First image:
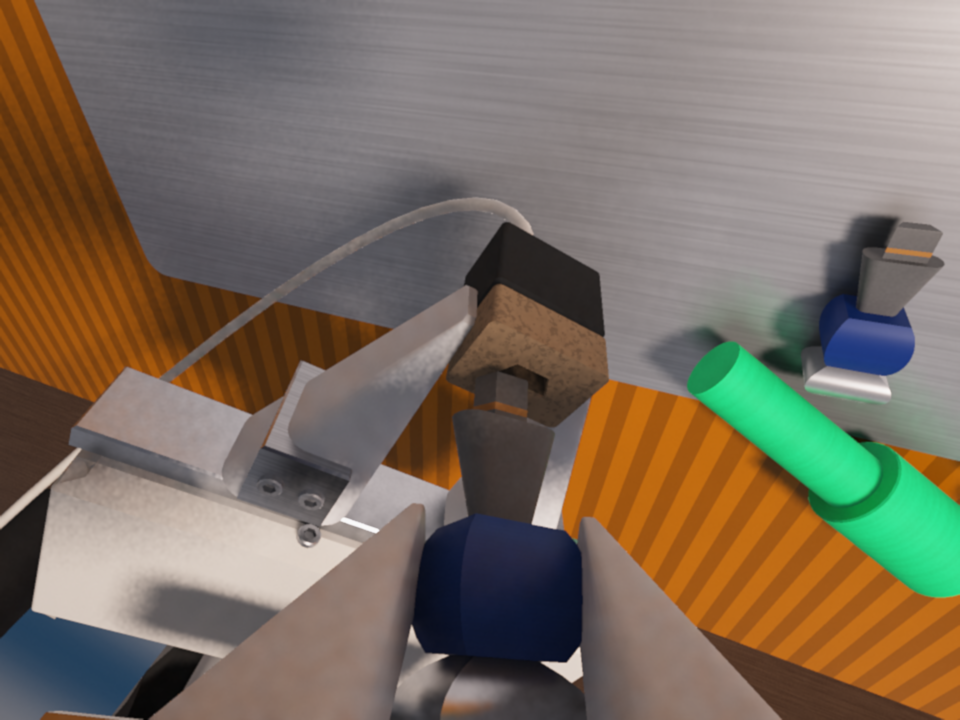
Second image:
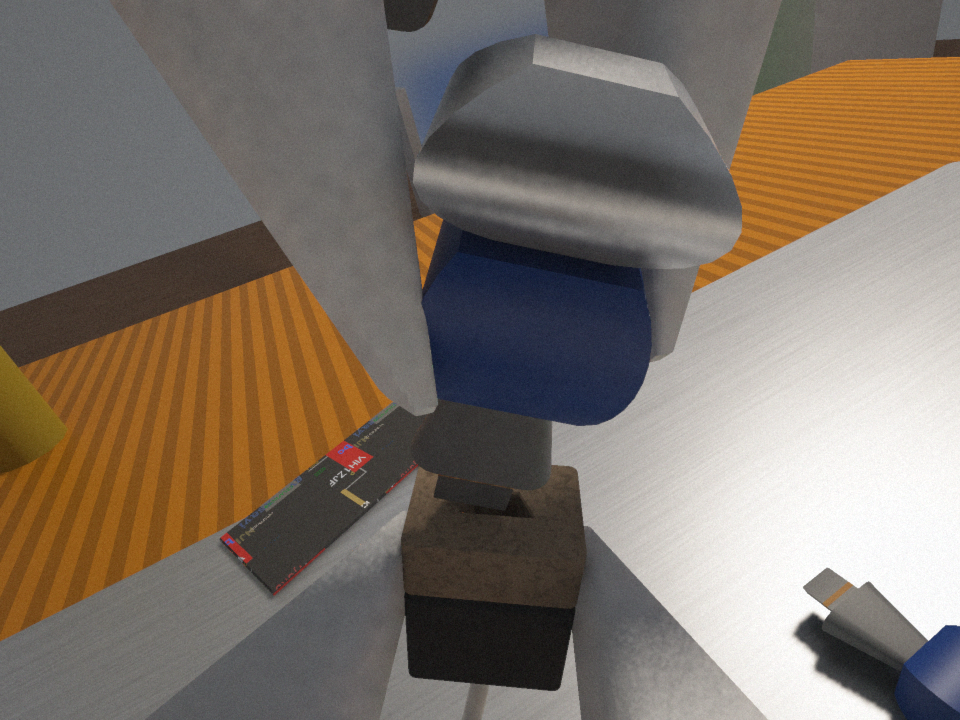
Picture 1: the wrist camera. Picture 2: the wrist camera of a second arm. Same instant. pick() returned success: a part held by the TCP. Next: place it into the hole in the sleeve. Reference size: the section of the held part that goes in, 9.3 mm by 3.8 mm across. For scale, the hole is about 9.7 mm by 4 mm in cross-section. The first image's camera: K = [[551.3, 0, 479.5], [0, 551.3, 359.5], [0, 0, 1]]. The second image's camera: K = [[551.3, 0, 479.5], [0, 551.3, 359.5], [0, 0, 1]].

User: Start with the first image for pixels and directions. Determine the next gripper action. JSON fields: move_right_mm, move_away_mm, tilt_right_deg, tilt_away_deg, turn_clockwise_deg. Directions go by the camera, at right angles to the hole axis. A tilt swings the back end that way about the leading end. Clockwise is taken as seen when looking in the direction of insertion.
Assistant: {"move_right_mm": 3.1, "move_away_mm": 1.4, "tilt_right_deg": -2, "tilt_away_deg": -16, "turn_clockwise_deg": 0}
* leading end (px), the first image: (506, 380)
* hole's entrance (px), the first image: (525, 379)
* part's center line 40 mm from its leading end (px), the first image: (493, 661)
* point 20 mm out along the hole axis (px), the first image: (520, 483)
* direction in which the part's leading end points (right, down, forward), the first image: [0.06, -0.87, 0.48]
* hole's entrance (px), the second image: (496, 502)
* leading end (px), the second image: (470, 492)
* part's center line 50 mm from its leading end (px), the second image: (592, 96)
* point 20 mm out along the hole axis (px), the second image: (504, 374)
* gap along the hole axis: 1.8 mm
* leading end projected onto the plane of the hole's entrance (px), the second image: (470, 502)
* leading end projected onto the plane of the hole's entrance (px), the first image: (507, 372)
